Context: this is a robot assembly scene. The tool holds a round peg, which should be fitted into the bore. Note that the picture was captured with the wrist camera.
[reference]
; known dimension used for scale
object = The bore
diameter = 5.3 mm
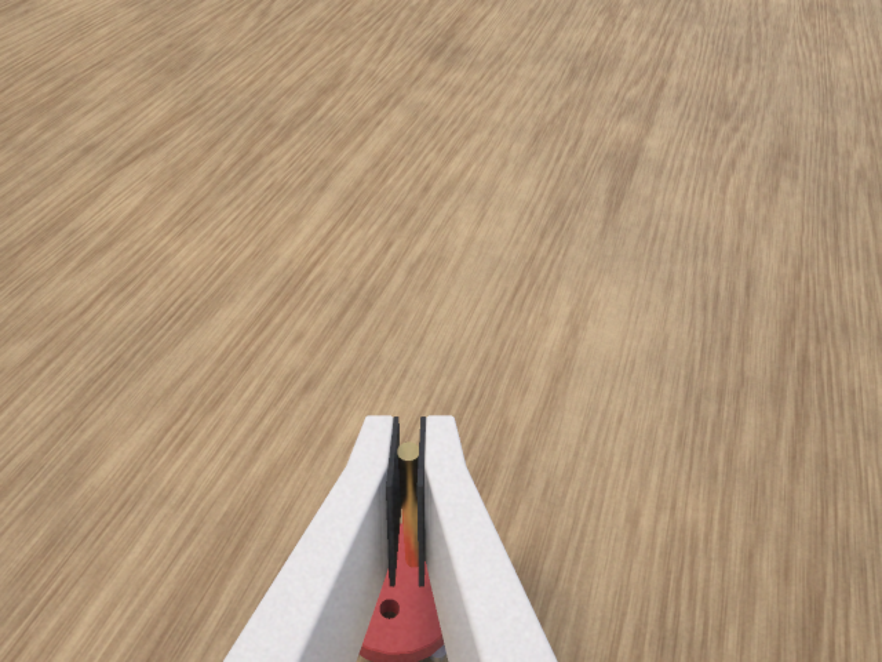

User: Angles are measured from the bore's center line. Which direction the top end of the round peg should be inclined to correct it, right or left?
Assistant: It should be inclined to the right.

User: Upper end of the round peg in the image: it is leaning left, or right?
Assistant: left

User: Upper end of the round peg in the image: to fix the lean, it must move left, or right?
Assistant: right

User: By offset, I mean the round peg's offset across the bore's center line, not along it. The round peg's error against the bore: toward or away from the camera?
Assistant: Away

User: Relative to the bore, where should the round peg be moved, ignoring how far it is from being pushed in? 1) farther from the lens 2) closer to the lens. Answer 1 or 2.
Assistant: 2

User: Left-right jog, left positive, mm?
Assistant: 5.6 mm

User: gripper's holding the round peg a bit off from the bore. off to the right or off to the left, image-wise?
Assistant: to the right
